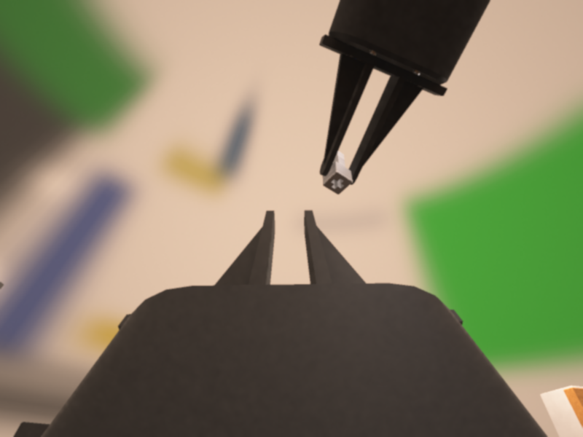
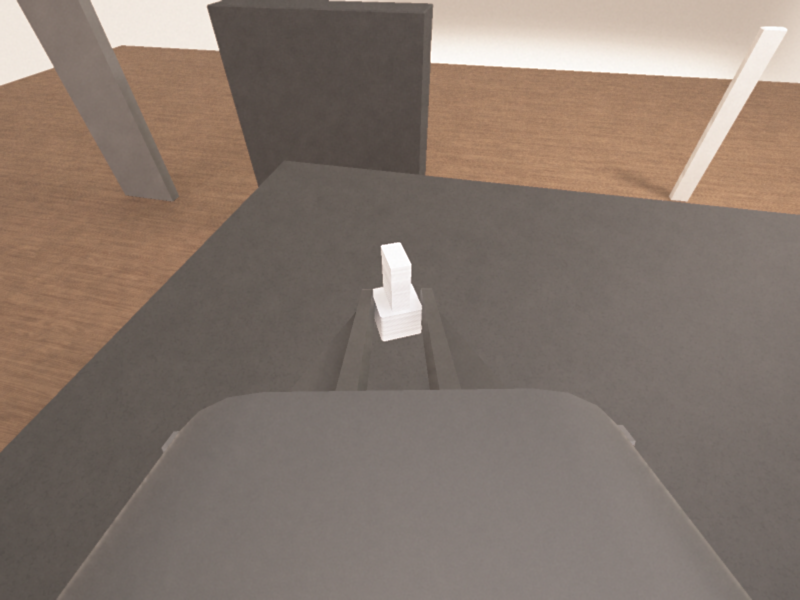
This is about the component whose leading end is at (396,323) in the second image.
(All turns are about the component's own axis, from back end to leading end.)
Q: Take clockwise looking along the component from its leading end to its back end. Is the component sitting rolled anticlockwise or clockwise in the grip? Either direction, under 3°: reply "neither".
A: clockwise
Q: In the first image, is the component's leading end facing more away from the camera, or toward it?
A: toward
